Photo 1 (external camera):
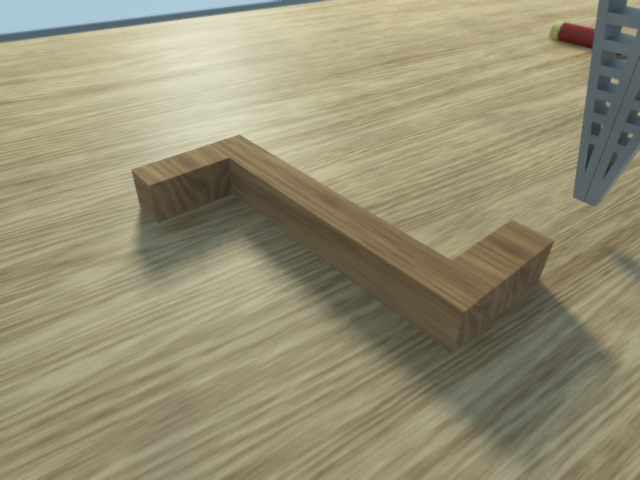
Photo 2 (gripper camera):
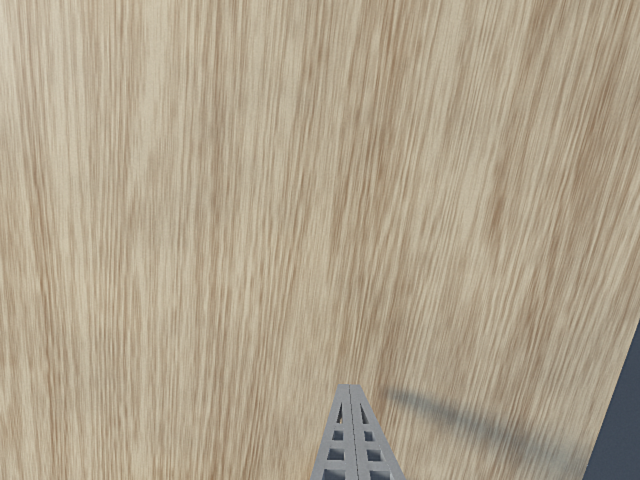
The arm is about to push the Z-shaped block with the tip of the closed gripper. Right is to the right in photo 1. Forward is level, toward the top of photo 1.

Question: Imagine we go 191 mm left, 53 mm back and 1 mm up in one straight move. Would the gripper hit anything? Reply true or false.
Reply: true
